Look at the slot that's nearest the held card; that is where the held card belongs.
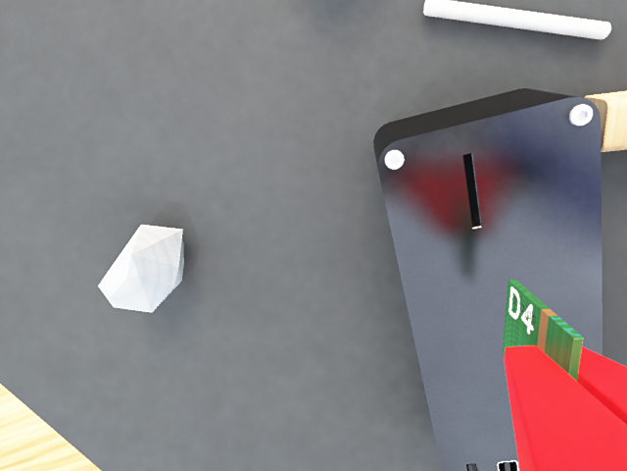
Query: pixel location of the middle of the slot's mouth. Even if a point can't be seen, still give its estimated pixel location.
(472, 192)
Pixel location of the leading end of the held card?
(508, 316)
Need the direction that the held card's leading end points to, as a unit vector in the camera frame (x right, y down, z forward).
[0.01, -0.29, 0.96]
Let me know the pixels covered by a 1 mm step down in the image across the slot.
3.1
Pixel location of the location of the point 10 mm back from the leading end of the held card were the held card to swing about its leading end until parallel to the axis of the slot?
(520, 337)
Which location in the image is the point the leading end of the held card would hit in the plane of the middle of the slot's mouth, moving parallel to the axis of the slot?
(487, 282)
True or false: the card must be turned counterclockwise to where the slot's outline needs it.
True
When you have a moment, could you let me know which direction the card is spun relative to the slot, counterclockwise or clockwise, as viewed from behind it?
Clockwise
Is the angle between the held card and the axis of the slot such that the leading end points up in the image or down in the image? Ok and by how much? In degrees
Down, 6.4 deg
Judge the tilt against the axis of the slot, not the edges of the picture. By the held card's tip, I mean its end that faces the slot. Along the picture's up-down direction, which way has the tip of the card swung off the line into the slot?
Downward
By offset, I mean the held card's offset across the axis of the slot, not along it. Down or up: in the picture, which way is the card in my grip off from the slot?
down
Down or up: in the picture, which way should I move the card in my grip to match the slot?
up
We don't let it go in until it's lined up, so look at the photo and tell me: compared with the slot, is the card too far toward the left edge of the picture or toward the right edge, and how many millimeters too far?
Toward the right edge, 9.8 mm
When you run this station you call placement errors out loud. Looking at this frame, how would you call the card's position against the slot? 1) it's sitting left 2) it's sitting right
2
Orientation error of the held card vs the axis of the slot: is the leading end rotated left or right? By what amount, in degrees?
Left, 4.7 deg
